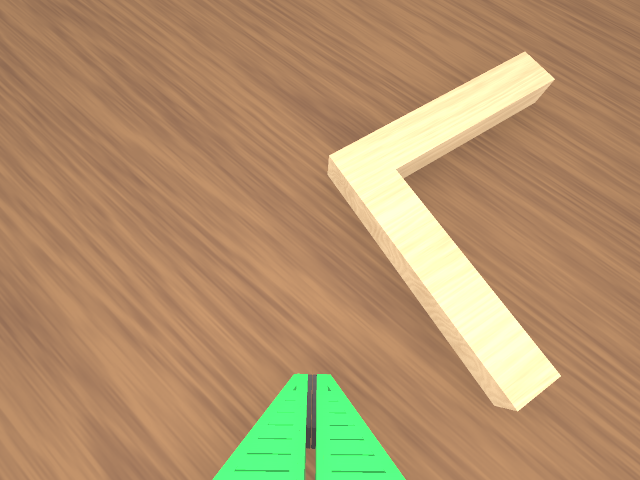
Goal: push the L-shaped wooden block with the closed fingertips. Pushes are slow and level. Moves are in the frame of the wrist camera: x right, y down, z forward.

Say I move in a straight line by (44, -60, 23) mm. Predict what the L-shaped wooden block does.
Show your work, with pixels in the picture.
The push goes from (312, 384) to (421, 214).
In the picture, it goes mostly up.
The center of mass is at (442, 190). Projected to the push's height, it's at (444, 186).
The push's line passes through the center of mass.
Pushing up, through the center of mass, slides it with almost no turn.
Answer: It slides along with almost no turn.

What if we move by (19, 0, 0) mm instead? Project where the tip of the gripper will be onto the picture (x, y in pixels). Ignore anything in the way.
(366, 384)
